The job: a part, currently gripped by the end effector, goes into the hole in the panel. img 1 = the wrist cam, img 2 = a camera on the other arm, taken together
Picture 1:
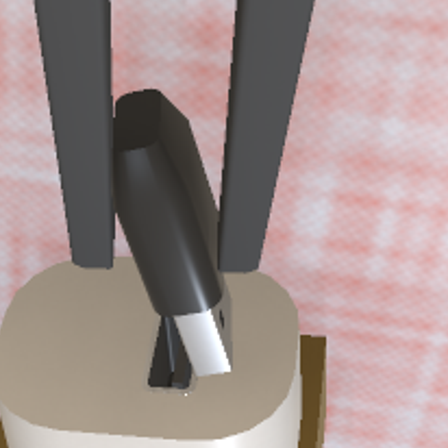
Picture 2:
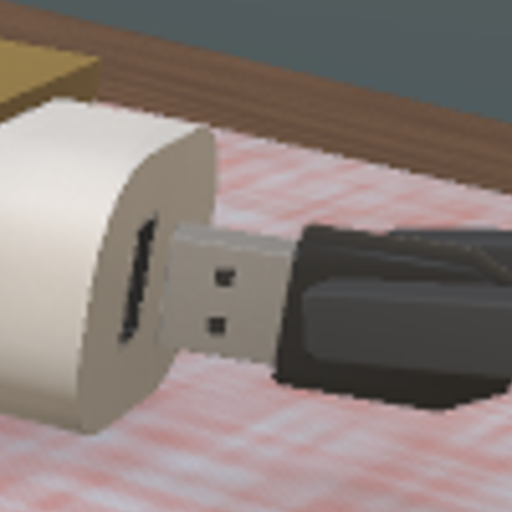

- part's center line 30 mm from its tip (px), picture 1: [147, 150]
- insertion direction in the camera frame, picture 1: [0.10, 0.74, 0.67]
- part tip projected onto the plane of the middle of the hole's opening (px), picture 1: [216, 363]
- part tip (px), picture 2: [167, 284]

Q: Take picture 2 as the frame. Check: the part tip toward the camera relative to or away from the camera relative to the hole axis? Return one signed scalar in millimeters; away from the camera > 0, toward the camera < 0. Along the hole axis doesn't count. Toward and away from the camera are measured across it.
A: -5.7
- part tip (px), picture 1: [214, 337]
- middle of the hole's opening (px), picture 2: [138, 280]

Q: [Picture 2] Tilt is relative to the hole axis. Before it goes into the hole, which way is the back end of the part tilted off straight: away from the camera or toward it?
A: The back end is tilted 10° away from the camera.

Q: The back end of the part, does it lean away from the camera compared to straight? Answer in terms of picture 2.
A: Yes
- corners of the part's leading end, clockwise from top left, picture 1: [196, 305], [231, 299], [233, 372], [195, 378]
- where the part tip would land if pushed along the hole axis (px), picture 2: [123, 274]
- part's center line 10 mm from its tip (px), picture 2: [267, 300]
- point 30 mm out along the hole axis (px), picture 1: [154, 167]
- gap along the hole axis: 4.7 mm
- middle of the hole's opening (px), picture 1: [175, 348]

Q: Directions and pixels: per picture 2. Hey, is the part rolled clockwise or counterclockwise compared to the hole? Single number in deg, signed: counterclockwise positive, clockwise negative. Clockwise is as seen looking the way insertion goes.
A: +8

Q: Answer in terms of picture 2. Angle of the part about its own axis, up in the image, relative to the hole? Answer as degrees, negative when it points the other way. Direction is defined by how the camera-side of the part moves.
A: -8
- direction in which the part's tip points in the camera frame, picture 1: [0.28, 0.73, 0.62]

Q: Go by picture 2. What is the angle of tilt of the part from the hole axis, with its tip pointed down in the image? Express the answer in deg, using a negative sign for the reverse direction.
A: +3

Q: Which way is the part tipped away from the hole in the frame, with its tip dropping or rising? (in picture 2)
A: dropping
